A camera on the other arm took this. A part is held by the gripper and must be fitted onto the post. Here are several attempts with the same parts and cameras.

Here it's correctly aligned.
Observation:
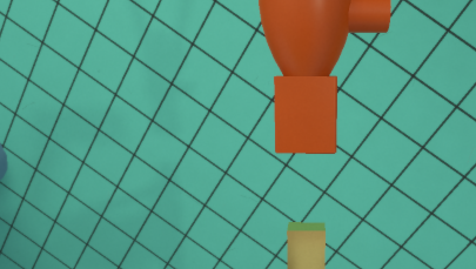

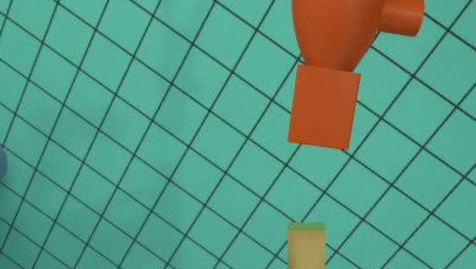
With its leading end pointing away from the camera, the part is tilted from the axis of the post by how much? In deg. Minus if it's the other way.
0

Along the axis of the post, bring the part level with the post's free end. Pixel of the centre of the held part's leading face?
(316, 227)

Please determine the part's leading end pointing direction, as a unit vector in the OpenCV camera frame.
[-0.14, 0.97, 0.18]

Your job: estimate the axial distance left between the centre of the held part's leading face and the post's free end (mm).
24.7 mm

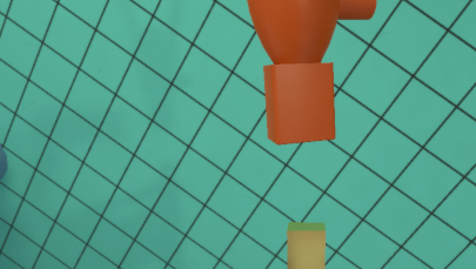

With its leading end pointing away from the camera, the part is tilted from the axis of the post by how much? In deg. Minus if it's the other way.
-1

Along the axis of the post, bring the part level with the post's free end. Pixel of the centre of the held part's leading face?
(301, 228)

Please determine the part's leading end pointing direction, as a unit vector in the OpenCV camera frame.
[0.04, 0.99, 0.16]

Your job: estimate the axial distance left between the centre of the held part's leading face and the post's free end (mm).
25.7 mm

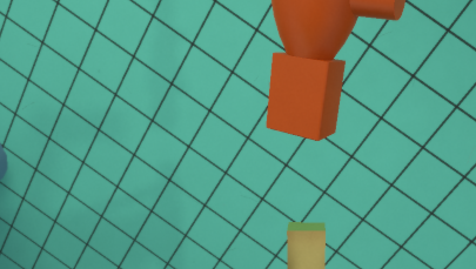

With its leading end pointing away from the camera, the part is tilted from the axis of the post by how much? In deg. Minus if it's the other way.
6

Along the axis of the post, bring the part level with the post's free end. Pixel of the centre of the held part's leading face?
(301, 226)

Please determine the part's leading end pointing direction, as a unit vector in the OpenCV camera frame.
[-0.12, 0.95, 0.28]

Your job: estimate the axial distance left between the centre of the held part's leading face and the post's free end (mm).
27.8 mm

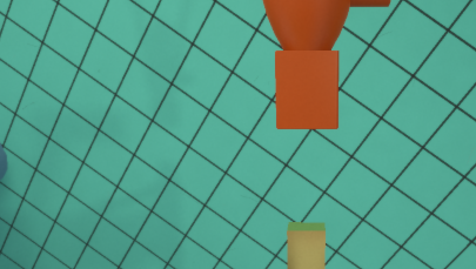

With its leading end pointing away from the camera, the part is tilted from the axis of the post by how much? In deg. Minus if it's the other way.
0

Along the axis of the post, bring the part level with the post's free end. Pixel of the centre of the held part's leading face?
(307, 226)

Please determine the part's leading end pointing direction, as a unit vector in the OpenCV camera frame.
[0.00, 0.98, 0.18]

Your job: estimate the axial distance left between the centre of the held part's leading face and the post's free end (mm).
28.9 mm

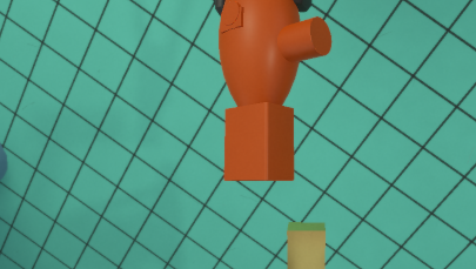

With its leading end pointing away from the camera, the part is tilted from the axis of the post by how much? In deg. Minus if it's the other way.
-17

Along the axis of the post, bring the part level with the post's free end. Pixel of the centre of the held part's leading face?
(260, 230)

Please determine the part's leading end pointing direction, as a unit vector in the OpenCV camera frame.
[0.01, 0.99, -0.11]

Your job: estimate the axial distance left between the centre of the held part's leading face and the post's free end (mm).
14.3 mm

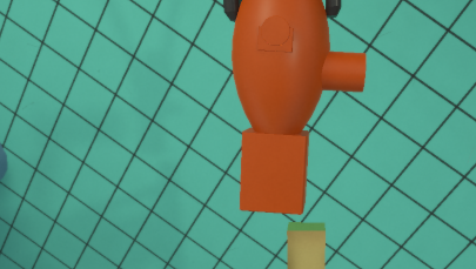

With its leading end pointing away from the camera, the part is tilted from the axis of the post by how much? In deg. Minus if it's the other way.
-2

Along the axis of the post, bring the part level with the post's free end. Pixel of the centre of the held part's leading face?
(274, 236)

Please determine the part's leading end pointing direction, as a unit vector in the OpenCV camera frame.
[-0.06, 0.99, 0.13]

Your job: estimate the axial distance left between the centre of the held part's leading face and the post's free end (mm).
8.6 mm

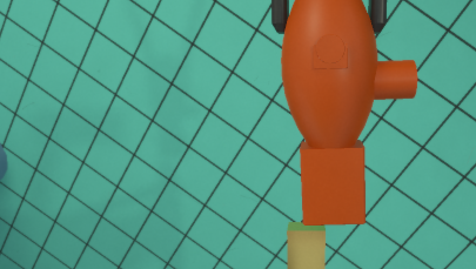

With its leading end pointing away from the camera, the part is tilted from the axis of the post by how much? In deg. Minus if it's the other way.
-1

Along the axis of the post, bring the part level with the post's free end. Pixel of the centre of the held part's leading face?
(333, 234)

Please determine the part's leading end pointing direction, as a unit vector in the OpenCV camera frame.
[0.03, 0.99, 0.16]

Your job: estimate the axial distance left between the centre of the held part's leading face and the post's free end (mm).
5.1 mm
